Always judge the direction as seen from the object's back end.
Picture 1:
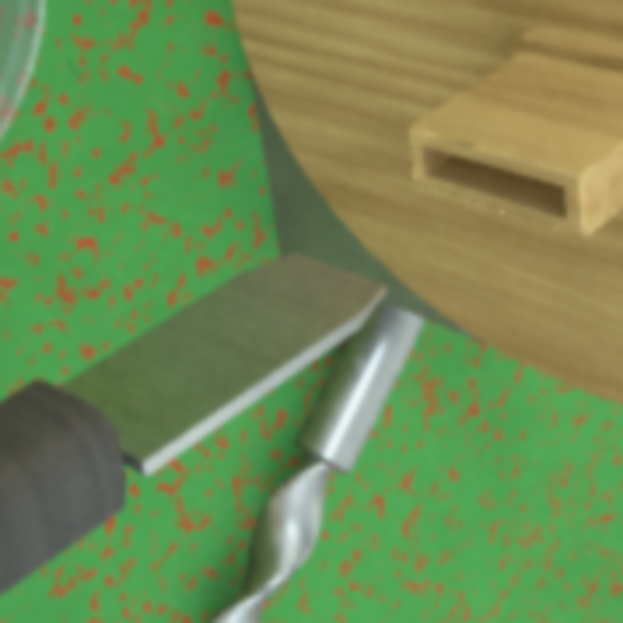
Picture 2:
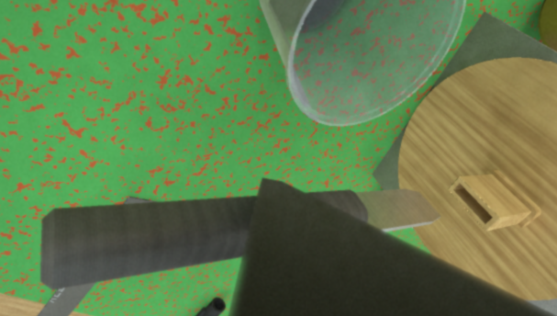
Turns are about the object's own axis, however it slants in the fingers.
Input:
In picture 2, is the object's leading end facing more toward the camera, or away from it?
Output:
away
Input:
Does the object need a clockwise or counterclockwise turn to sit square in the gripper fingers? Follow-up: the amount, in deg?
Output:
17 deg counterclockwise
